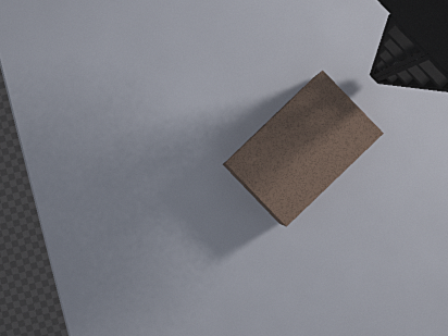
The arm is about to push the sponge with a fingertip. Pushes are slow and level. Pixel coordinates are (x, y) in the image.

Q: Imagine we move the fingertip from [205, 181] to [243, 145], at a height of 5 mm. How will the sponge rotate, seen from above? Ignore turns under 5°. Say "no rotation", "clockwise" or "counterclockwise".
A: clockwise
